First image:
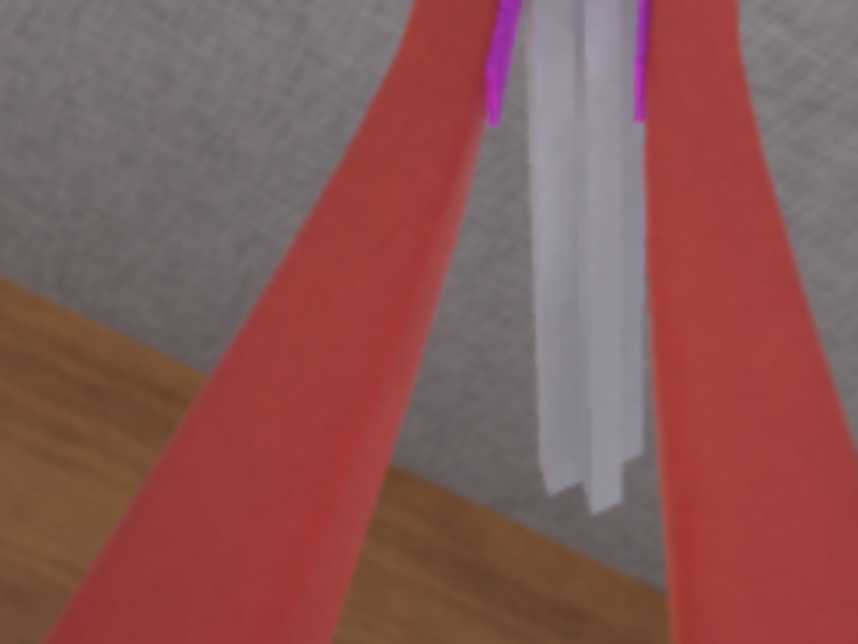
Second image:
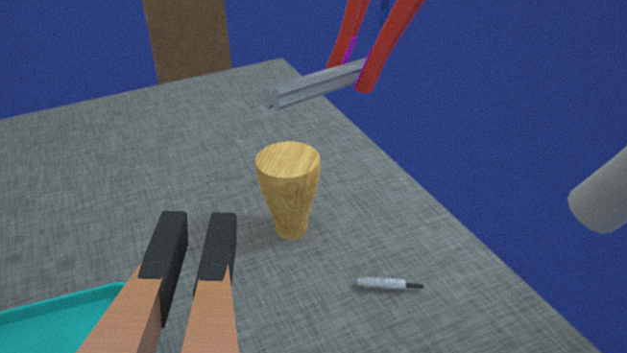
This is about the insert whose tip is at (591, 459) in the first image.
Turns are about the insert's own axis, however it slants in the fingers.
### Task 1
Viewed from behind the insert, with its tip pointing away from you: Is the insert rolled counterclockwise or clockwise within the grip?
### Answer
counterclockwise
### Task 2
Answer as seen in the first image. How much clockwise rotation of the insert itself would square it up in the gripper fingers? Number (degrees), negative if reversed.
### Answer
22.4
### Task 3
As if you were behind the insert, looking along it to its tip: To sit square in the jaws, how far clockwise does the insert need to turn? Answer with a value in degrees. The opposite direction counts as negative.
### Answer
22.4
